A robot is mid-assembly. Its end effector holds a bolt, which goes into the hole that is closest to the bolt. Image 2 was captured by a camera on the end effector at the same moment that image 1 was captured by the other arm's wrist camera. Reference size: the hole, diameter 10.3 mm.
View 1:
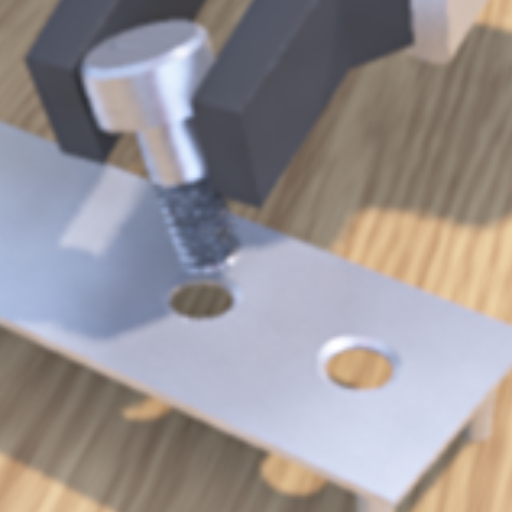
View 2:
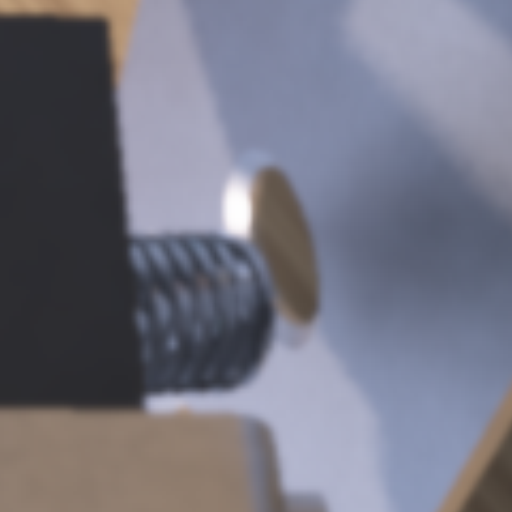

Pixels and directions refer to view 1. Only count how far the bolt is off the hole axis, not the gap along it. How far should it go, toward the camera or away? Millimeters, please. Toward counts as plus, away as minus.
+3 mm

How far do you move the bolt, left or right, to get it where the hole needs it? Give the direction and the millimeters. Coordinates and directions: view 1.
2 mm left

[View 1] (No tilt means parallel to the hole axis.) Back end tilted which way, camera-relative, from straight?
Away from the camera.

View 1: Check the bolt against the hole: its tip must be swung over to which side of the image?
Left

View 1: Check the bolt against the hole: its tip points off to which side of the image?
Right
